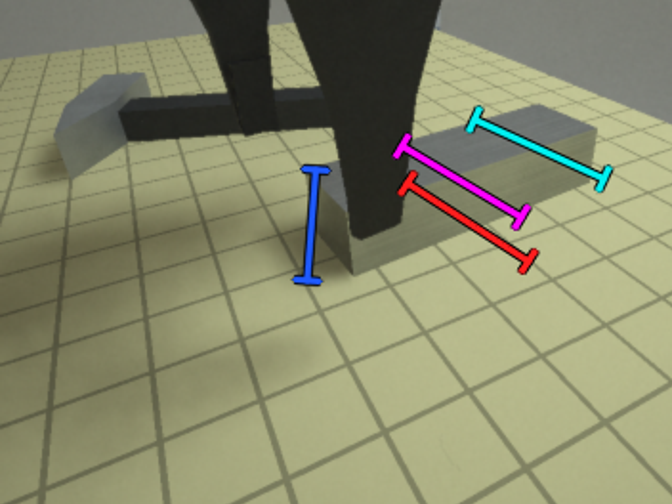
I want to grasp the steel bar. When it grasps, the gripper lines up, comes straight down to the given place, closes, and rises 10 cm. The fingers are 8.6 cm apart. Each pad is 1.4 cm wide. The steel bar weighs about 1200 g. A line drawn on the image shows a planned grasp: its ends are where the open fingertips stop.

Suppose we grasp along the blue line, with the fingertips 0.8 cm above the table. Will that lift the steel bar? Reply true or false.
false
